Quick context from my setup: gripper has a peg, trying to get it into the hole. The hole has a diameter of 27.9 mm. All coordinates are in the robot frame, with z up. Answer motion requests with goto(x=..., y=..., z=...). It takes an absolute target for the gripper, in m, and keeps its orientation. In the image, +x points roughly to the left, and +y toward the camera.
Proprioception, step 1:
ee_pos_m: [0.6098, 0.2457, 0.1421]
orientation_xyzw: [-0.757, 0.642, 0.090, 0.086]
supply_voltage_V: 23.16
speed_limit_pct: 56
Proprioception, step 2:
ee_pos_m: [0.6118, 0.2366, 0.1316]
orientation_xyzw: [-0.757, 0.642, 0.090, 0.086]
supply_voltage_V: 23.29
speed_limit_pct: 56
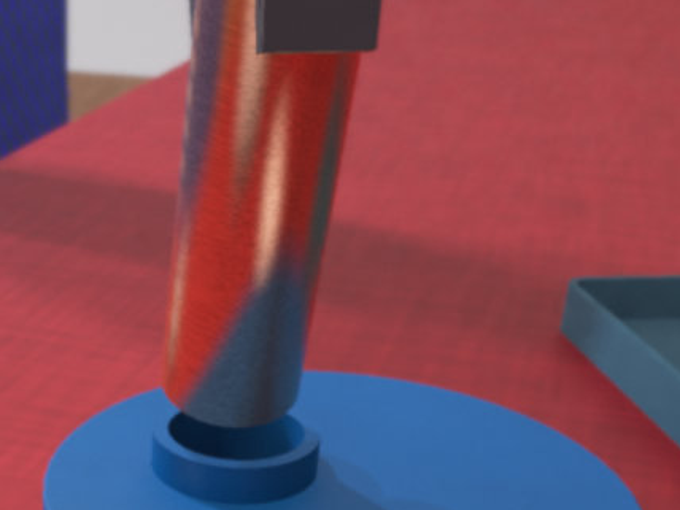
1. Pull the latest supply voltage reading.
23.29 V
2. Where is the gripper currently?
[0.6118, 0.2366, 0.1316]
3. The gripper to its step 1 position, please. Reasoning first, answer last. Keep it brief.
Now at [0.6118, 0.2366, 0.1316]
Move by [-0.0020, 0.0091, 0.0105]
x: 0.6118 - 0.0020 = 0.6098
y: 0.2366 + 0.0091 = 0.2457
z: 0.1316 + 0.0105 = 0.1421
So: goto(x=0.6098, y=0.2457, z=0.1421)
